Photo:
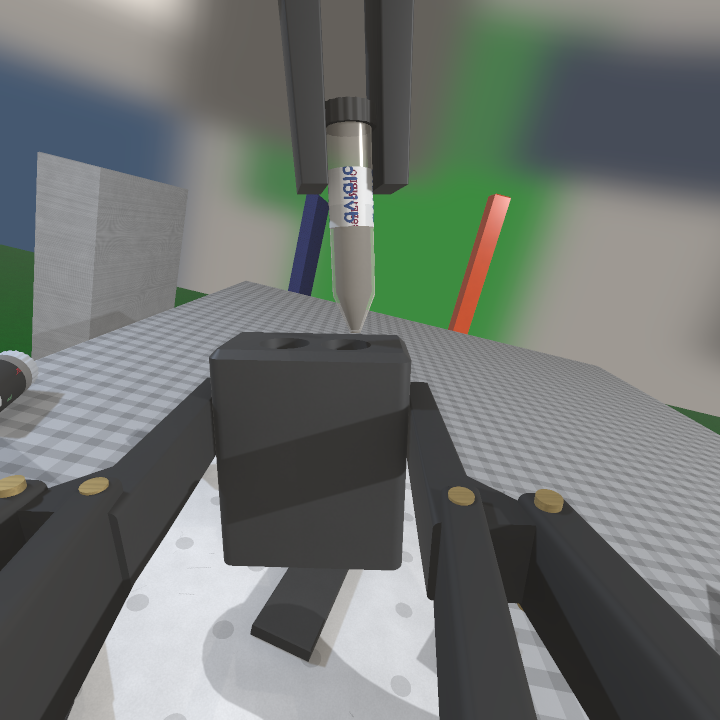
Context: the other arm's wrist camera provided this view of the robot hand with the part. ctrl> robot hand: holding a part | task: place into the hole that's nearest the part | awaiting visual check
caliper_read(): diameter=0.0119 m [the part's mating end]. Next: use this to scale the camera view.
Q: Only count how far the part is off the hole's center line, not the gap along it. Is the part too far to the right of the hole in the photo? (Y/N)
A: Y
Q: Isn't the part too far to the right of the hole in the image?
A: Yes
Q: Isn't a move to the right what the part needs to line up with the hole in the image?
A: No
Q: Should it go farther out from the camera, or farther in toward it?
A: Farther in toward the camera, 3.1 mm.
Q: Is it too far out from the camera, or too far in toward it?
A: Too far out from the camera, 3.1 mm.
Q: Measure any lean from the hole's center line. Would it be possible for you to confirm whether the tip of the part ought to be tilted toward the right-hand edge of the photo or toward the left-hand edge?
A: It ought to be tilted toward the left-hand edge.
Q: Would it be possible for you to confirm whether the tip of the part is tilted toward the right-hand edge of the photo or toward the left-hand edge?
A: It is tilted toward the right-hand edge.
